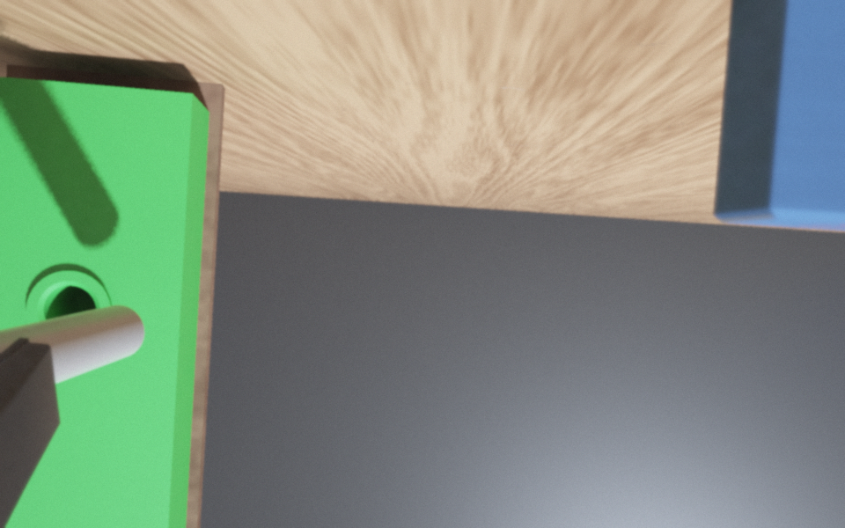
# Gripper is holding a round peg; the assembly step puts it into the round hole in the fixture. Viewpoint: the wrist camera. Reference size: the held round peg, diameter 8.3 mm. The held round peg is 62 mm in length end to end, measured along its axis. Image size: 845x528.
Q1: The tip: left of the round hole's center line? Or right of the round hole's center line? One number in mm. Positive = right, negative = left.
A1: +11

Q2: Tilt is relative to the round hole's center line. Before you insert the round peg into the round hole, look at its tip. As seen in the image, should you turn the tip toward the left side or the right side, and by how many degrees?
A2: The left side, 11 degrees

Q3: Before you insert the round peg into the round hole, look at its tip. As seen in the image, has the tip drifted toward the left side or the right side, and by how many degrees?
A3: The right side, 11 degrees

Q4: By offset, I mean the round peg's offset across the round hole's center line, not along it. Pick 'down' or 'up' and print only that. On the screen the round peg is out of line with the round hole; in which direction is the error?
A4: down

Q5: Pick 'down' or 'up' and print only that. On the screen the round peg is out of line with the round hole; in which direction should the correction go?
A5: up

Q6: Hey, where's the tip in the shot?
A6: x=118, y=331

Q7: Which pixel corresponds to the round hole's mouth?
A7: x=68, y=310

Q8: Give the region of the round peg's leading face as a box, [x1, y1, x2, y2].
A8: [92, 304, 144, 357]

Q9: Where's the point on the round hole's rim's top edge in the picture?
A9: x=68, y=285

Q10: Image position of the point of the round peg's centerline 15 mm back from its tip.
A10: x=72, y=345

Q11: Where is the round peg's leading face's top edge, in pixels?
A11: x=118, y=304

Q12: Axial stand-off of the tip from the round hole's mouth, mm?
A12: 13 mm

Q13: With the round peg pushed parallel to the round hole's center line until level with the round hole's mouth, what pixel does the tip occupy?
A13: x=135, y=321

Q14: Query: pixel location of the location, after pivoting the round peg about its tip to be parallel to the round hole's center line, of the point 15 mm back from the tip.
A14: x=93, y=346

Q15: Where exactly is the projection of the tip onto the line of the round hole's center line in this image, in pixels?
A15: x=44, y=319
